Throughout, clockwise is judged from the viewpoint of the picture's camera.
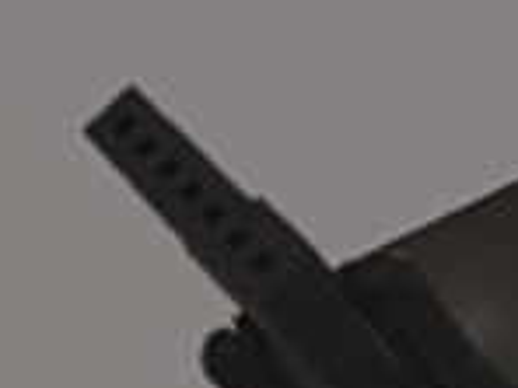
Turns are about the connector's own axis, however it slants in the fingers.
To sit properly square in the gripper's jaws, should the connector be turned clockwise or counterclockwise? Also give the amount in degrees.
21 degrees clockwise
